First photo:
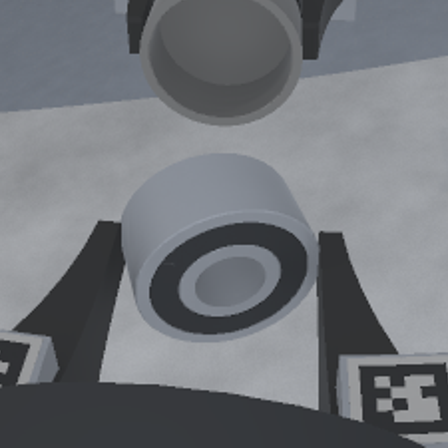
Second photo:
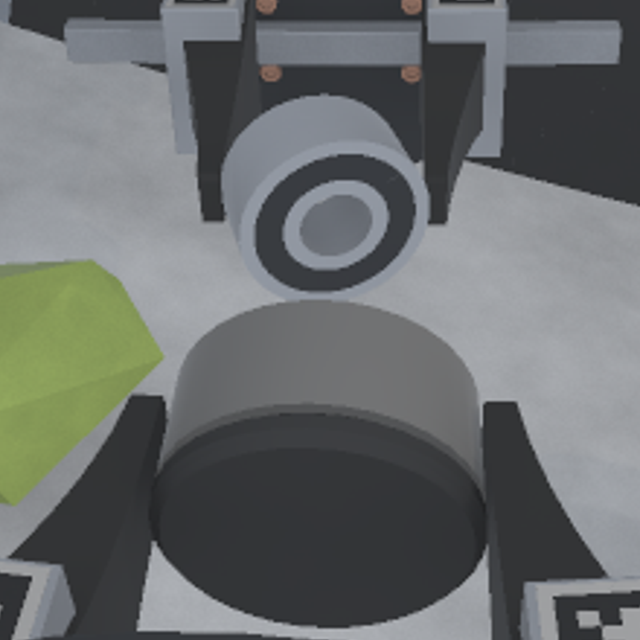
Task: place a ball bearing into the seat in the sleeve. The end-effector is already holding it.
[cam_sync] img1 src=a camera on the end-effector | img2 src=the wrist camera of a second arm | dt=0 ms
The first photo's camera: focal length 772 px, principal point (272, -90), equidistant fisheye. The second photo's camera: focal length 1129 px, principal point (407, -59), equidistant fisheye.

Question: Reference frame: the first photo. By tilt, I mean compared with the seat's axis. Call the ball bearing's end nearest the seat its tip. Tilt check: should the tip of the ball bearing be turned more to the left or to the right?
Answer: right
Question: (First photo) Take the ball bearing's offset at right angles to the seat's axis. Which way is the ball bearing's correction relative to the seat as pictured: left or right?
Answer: Left
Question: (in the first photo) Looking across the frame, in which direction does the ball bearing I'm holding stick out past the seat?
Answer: To the right.
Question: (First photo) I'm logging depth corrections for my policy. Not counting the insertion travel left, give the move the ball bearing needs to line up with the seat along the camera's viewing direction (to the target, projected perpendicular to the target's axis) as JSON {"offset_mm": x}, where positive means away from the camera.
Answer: {"offset_mm": -8}
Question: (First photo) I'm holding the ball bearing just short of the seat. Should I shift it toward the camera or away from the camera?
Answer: I should shift it toward the camera.
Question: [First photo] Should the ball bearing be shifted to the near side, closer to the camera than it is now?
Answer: Yes
